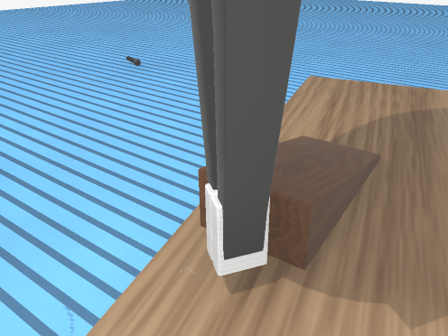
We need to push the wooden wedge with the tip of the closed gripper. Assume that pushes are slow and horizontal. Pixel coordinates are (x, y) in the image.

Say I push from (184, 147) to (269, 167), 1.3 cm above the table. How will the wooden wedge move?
It slides along with almost no turn.
